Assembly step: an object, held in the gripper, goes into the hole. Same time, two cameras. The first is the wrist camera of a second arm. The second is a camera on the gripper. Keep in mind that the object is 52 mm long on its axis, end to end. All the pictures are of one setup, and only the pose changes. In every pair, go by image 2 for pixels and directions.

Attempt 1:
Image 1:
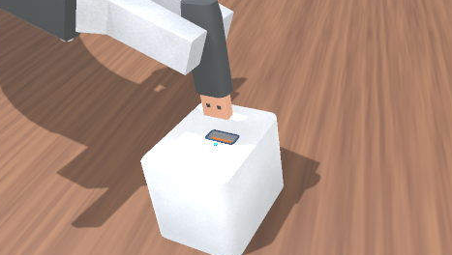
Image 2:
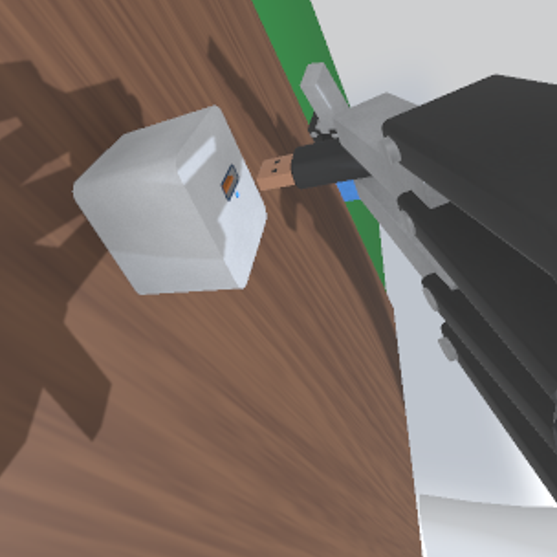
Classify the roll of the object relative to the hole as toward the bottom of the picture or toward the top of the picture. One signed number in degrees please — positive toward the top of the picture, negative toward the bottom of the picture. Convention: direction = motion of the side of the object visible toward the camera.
0

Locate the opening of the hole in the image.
(230, 182)

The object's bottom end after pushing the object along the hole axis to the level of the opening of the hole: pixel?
(230, 182)

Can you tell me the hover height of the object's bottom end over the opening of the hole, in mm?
12

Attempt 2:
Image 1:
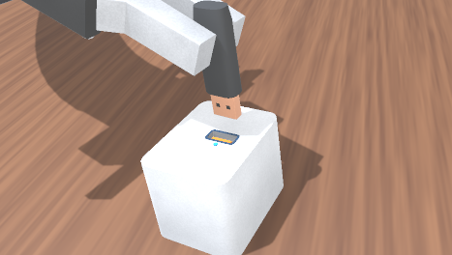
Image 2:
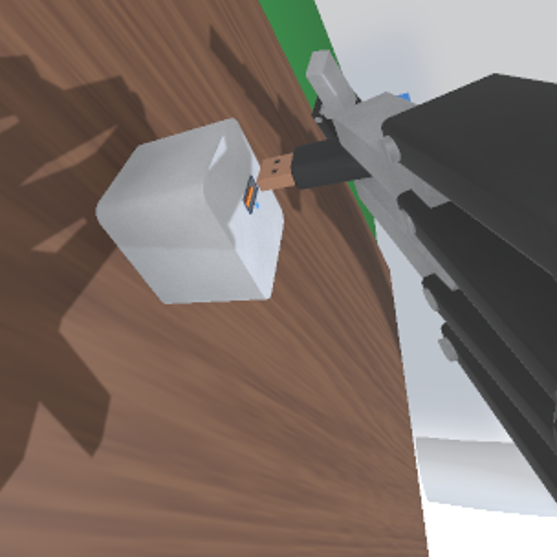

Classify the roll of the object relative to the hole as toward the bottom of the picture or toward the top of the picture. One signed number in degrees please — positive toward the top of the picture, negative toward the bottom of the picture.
+2

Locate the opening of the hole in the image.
(250, 194)

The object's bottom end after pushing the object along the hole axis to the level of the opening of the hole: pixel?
(242, 179)

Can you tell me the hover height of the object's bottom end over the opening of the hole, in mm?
7

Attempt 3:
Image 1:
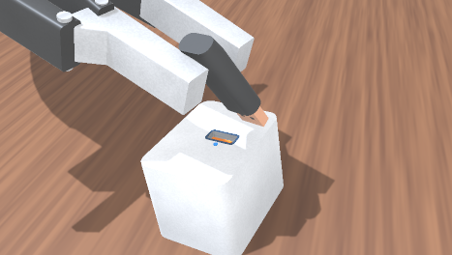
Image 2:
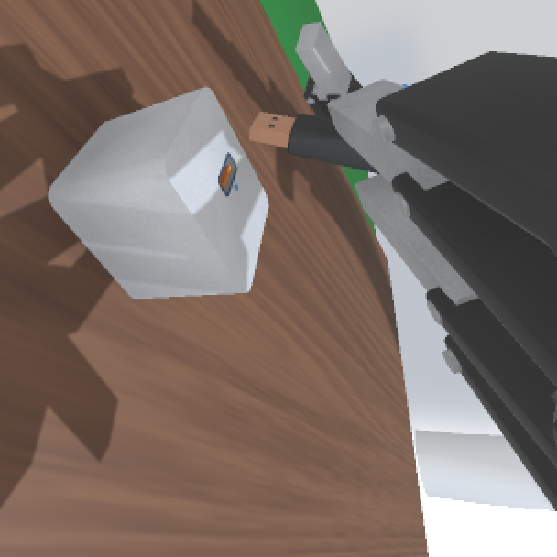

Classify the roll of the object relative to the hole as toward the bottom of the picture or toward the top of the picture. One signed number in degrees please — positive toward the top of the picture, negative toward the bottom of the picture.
+9

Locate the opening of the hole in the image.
(227, 174)

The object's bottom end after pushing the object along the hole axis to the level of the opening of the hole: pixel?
(230, 132)

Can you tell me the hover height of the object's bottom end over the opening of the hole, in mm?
9
